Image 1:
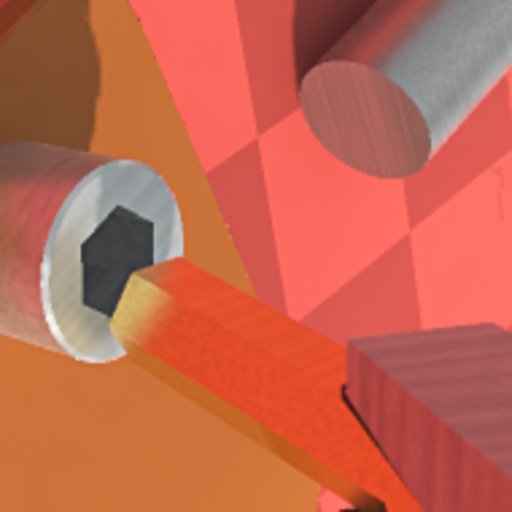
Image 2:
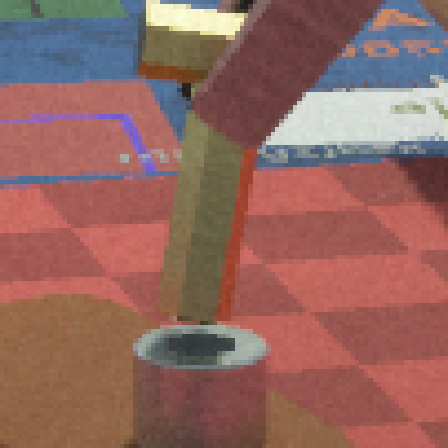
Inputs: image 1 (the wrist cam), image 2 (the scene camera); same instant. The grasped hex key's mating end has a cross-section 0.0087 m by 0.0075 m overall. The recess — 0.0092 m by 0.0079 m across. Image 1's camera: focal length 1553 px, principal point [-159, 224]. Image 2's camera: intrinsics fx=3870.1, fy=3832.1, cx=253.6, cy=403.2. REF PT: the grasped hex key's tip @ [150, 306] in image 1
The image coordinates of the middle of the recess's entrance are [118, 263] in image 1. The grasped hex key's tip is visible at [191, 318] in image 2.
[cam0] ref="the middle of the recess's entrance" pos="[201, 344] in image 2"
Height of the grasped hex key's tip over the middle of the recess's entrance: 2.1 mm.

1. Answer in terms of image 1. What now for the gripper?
Tilt the grasped hex key's tail end 11.4 degrees toward the top of the picture and 4.7 degrees away from the viewer, pivoting on its tip. Turn it 23.2 degrees anticlockwise, as seen from its tail end. Move the grasped hex key 2.5 mm toward the top of the picture and 2.3 mm toward the viewer. Then push it straight in.
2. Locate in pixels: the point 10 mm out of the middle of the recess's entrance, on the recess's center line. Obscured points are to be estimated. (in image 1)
[224, 290]
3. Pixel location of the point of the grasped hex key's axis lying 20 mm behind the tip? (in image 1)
[349, 425]
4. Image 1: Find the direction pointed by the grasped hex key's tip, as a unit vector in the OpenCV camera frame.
[-0.49, -0.34, 0.80]
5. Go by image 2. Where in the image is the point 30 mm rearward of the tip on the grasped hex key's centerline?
[233, 65]
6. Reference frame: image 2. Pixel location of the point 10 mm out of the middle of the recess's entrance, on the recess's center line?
[202, 262]
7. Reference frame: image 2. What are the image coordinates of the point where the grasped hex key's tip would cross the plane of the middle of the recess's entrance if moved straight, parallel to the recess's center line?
[191, 335]
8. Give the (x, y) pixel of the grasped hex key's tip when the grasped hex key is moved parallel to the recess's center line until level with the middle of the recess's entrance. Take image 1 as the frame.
[129, 300]
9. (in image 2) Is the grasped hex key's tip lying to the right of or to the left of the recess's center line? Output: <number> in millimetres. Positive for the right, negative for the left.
-1.2
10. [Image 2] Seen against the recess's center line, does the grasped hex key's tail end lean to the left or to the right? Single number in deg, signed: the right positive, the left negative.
8.7
